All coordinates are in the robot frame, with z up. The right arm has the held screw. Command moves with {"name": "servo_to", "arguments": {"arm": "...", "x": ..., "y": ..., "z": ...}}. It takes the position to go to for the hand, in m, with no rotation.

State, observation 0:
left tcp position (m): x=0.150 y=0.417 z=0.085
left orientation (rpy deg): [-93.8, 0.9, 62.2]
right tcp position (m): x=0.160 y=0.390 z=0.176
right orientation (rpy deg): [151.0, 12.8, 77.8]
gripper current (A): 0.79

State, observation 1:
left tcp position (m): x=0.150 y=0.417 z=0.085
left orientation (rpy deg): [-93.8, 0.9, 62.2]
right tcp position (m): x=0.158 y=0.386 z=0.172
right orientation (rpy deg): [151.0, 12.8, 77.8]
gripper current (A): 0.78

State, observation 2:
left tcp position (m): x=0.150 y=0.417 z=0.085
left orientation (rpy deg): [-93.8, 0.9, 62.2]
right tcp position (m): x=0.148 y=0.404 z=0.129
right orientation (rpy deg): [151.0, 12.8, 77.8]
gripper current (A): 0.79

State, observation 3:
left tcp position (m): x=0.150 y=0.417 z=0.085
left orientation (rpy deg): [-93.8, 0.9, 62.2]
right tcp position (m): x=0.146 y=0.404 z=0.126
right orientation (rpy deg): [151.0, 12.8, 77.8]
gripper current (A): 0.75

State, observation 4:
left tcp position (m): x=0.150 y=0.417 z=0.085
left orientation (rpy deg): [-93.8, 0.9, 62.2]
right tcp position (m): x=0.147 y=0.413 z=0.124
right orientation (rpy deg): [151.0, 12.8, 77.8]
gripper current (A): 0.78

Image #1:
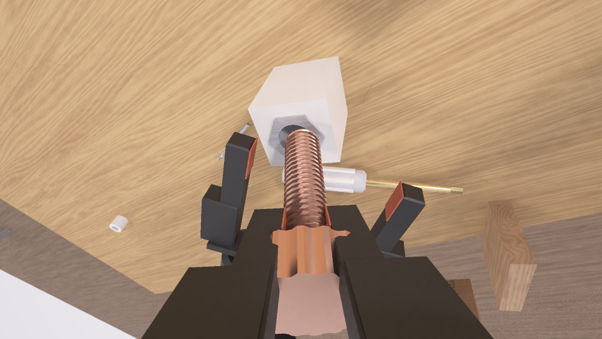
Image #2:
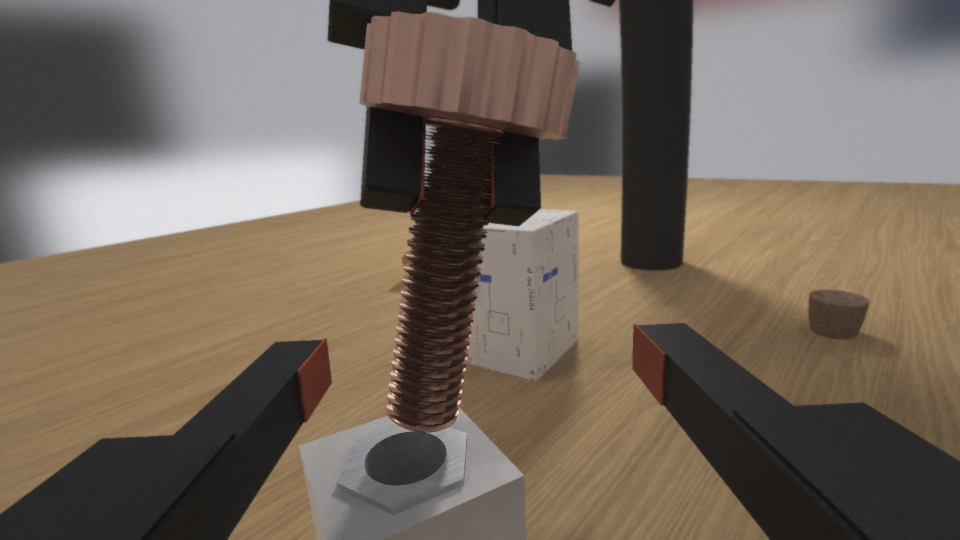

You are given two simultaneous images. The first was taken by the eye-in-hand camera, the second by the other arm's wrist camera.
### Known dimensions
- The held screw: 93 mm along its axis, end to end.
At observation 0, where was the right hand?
x=0.160 y=0.390 z=0.176

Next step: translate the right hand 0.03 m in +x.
{"name": "servo_to", "arguments": {"arm": "right", "x": 0.177, "y": 0.413, "z": 0.124}}
